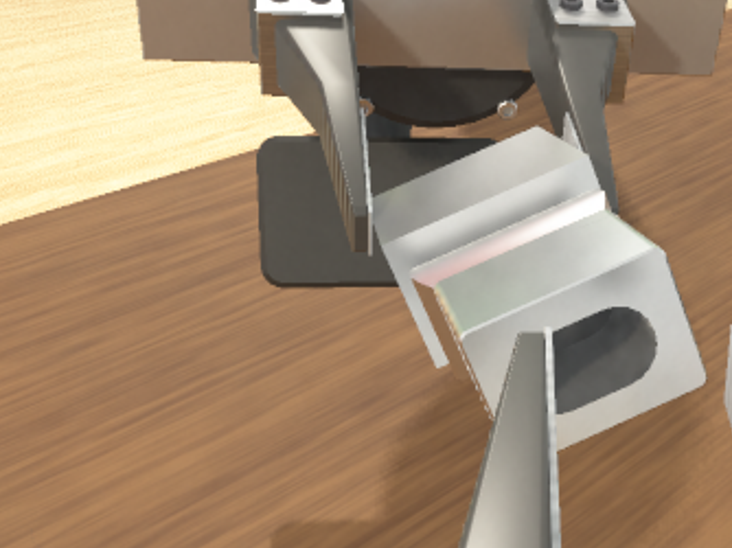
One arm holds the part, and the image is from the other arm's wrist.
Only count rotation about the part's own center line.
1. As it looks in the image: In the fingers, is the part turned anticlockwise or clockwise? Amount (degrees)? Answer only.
anticlockwise, 24°
